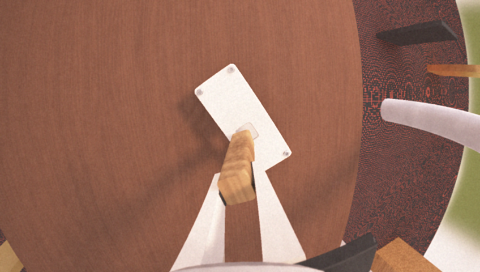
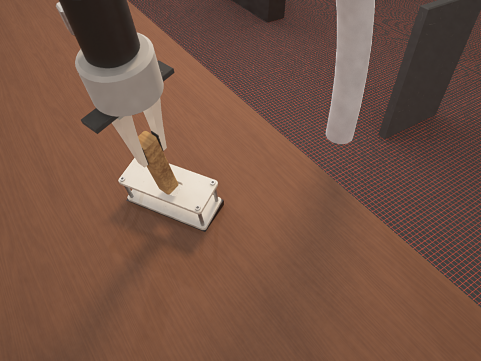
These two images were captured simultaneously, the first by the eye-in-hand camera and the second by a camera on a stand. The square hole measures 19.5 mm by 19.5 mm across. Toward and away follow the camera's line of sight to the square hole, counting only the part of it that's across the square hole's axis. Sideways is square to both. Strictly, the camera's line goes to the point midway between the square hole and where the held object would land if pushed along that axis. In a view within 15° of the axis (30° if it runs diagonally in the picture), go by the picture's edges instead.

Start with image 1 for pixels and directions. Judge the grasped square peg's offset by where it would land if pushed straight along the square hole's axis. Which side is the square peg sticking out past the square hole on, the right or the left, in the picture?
left

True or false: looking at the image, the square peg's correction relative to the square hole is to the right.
True

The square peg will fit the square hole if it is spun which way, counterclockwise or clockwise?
counterclockwise

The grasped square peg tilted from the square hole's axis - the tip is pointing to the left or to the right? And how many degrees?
4° right

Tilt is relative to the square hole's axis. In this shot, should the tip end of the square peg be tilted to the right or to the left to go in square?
It should be tilted to the left.

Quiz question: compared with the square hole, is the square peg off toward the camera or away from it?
Away from it
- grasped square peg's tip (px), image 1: (243, 140)
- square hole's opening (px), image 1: (246, 134)
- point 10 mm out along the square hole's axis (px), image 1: (247, 137)
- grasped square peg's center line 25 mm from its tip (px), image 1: (241, 149)
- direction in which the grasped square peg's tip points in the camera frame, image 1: [0.06, -0.31, 0.95]
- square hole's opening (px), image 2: (172, 187)
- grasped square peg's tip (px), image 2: (168, 186)
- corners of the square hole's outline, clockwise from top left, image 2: (169, 178), (183, 183), (175, 196), (161, 190)
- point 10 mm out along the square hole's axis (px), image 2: (170, 182)
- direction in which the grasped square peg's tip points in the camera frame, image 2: [0.13, 0.54, 0.83]
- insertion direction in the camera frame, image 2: [0.06, 0.57, 0.82]
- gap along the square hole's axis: 10.0 mm
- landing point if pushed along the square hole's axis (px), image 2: (170, 190)
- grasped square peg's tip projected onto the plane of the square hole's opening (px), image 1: (242, 136)
